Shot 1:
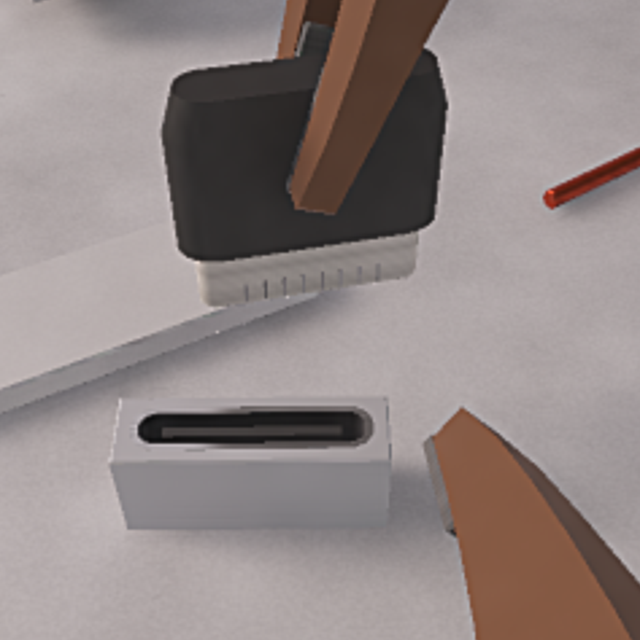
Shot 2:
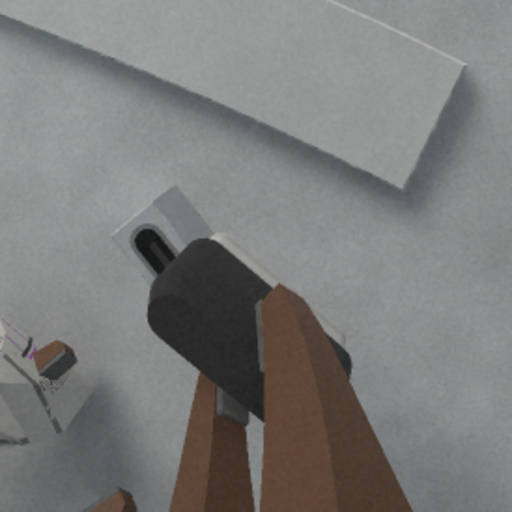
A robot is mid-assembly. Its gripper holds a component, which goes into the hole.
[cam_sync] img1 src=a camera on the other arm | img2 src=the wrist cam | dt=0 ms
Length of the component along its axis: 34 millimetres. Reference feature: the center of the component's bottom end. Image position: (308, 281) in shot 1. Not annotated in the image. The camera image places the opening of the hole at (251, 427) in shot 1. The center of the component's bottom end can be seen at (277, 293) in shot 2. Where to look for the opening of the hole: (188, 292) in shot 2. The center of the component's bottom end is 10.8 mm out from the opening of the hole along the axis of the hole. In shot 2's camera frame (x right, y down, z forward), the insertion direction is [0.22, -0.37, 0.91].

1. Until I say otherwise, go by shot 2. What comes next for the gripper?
Twist the component 13° clockwise, as seen from its back end. Move the component 22 mm left and 6 mm toward the bottom of the picture. Then push it straight in.
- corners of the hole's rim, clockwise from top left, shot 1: (140, 413), (364, 411), (366, 442), (136, 444)
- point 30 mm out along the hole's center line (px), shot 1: (236, 268)
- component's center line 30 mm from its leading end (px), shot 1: (306, 100)
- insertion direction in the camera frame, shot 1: [0.01, 0.59, 0.80]
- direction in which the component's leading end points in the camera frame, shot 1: [0.00, 0.59, 0.81]
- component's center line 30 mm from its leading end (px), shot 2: (244, 363)
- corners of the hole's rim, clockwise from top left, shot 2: (130, 240), (150, 224), (246, 344), (224, 357)
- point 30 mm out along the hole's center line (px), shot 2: (140, 351)
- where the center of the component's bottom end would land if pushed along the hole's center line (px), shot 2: (286, 274)
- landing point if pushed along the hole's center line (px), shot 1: (309, 333)
